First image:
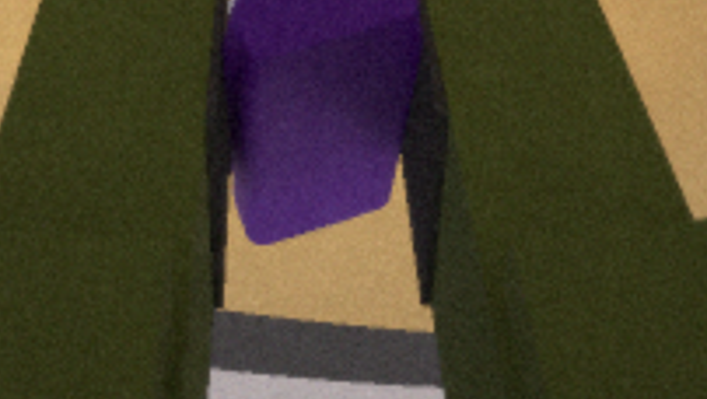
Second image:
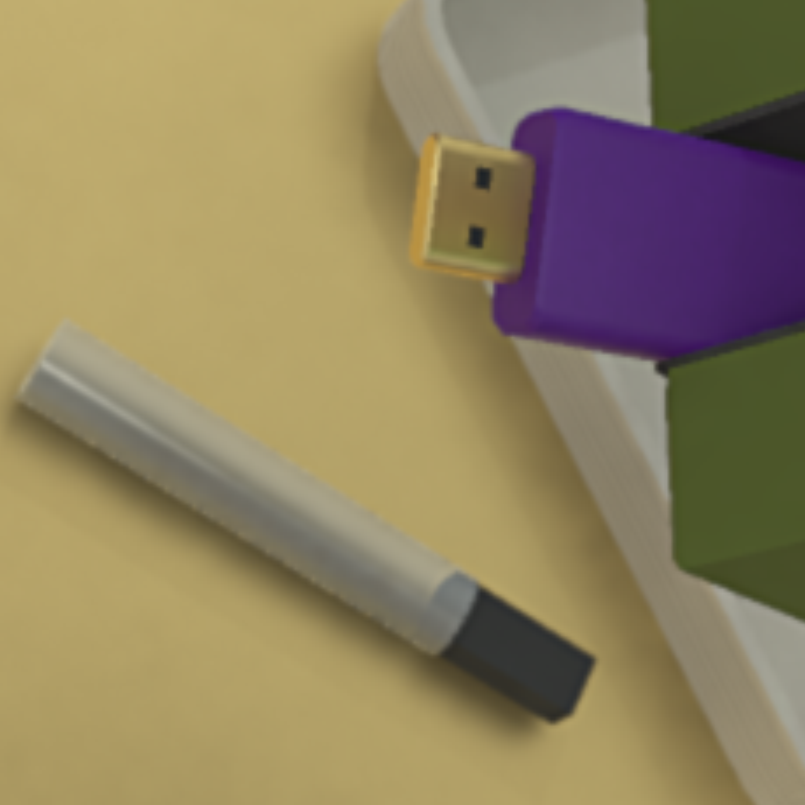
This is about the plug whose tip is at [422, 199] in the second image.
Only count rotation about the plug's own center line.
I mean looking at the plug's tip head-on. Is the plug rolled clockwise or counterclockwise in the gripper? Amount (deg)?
19° clockwise
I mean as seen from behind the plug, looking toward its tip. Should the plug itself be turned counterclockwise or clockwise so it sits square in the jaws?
Clockwise
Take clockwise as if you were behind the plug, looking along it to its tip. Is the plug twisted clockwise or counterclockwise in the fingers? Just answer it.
Counterclockwise
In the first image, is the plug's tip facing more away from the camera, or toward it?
Away
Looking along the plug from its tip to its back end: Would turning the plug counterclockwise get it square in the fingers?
Yes
